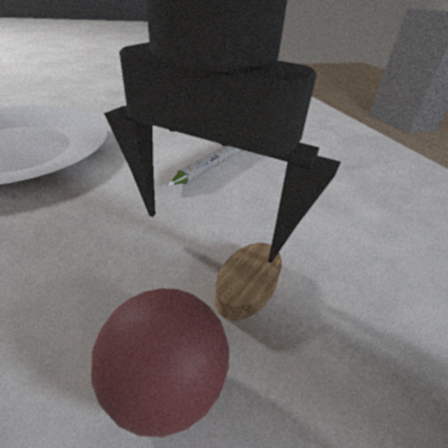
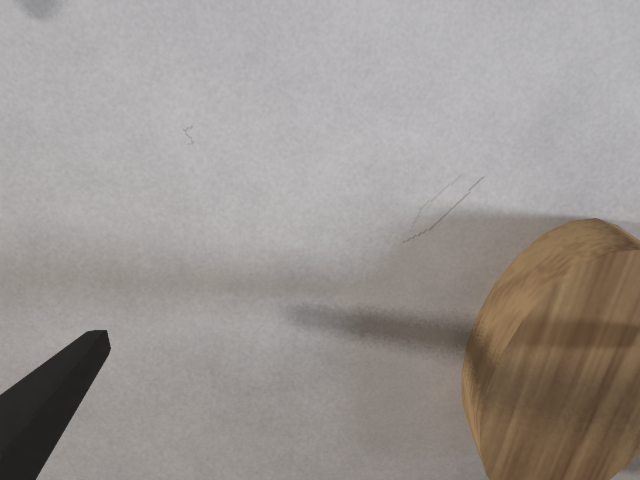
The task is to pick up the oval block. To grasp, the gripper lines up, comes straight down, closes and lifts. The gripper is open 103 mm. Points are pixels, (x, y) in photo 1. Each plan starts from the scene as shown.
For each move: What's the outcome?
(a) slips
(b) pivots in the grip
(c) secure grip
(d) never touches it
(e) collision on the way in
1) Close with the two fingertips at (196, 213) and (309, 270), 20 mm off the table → d
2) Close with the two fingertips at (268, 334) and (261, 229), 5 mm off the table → a
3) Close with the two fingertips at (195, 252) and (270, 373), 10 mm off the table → a
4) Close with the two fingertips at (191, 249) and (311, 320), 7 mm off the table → c
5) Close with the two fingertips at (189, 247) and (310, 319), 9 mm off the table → c
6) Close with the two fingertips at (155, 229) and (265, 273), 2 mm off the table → e
